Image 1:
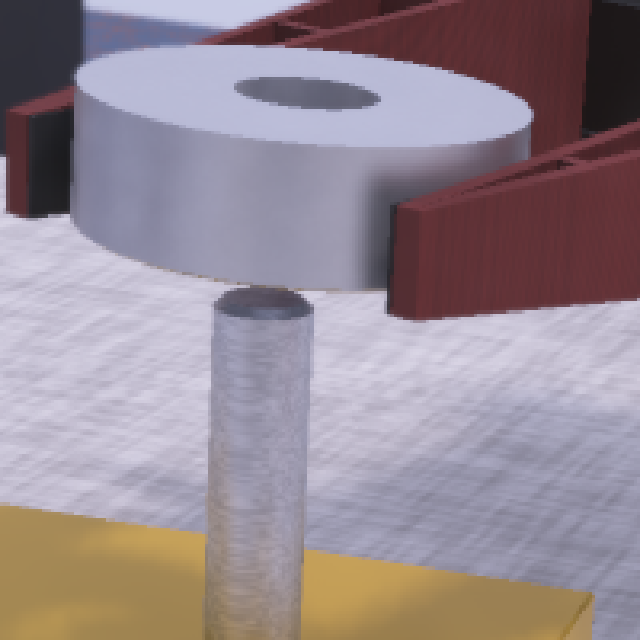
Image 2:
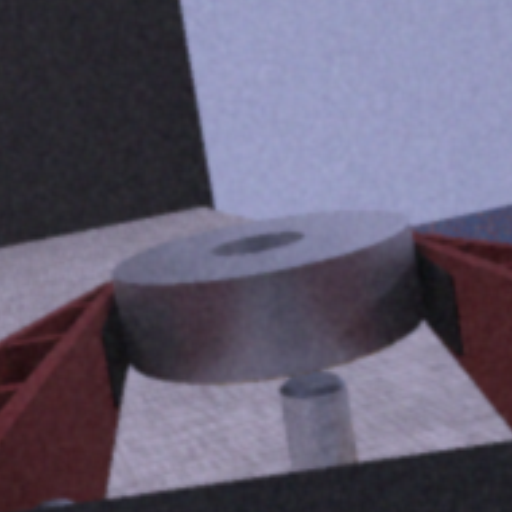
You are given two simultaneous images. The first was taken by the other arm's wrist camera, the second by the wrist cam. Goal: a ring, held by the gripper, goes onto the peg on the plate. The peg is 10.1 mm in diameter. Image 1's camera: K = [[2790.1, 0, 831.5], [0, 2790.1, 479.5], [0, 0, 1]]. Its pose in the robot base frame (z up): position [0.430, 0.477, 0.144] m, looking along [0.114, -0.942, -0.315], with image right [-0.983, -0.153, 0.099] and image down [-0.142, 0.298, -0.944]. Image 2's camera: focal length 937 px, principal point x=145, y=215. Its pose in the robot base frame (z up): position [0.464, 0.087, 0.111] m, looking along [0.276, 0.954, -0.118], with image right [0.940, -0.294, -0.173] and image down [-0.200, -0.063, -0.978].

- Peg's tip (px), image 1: x=264, y=297
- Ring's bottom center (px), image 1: x=299, y=230
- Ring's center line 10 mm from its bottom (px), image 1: x=305, y=132
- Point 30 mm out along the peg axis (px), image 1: x=274, y=4
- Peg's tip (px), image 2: x=311, y=380
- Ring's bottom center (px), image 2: x=273, y=333
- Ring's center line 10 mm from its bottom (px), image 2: x=261, y=269
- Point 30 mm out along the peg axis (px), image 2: x=280, y=185
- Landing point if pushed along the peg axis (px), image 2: x=282, y=384
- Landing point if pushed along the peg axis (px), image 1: x=295, y=307

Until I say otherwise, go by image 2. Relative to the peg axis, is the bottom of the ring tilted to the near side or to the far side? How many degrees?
0 degrees

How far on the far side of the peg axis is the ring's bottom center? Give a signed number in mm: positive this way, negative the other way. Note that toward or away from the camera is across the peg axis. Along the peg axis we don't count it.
0.1

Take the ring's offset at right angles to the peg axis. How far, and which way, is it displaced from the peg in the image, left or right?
4.4 mm left

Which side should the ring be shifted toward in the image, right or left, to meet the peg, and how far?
Right, 4.4 mm
